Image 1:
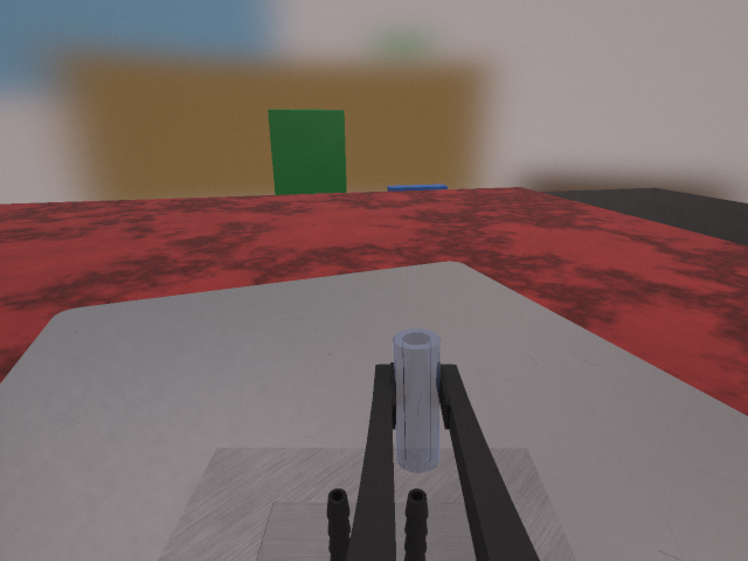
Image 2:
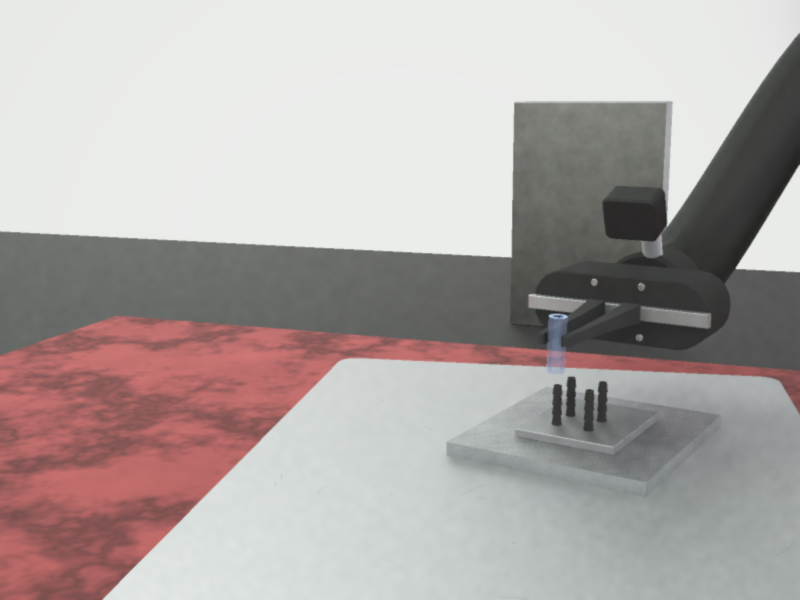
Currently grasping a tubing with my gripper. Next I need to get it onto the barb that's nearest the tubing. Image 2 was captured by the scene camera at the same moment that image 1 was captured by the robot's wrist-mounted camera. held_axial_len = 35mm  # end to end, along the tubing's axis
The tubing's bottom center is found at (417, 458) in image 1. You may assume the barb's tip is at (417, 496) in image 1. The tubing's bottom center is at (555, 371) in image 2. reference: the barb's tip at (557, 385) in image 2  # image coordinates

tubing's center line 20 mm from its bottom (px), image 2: (557, 340)
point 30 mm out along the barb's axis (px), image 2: (558, 338)
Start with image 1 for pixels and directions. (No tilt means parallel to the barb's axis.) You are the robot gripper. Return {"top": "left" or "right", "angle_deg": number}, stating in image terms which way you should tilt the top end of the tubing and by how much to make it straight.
{"top": "right", "angle_deg": 2}
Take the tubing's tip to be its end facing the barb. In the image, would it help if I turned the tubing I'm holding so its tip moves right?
No
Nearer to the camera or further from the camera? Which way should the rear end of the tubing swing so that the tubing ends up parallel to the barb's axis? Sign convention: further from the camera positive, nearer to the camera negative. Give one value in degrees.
-1
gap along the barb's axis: 10 mm
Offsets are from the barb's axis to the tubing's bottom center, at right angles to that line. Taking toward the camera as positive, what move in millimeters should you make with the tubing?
3 mm
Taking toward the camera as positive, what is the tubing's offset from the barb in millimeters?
-3 mm
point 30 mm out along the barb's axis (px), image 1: (420, 401)
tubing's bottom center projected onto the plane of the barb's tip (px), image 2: (555, 386)
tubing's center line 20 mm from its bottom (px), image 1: (417, 393)
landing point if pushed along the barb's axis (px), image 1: (416, 485)
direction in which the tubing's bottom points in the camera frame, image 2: [-0.01, 0.97, 0.24]
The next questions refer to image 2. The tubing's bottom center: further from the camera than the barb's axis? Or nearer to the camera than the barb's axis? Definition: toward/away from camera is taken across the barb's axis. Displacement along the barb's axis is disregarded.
nearer
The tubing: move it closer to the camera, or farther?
Farther
